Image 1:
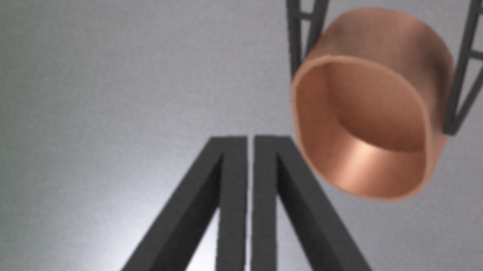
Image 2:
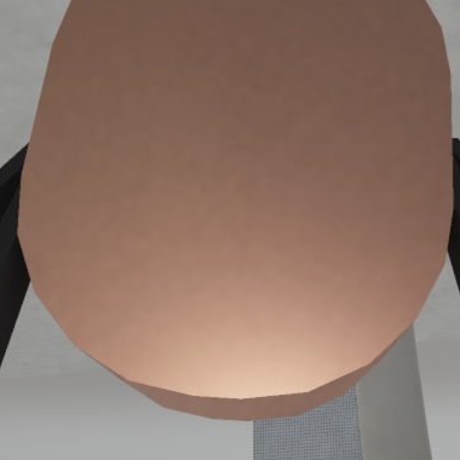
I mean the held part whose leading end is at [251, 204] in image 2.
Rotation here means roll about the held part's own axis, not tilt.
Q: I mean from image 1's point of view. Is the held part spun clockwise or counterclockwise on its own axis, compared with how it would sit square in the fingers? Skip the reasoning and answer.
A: counterclockwise
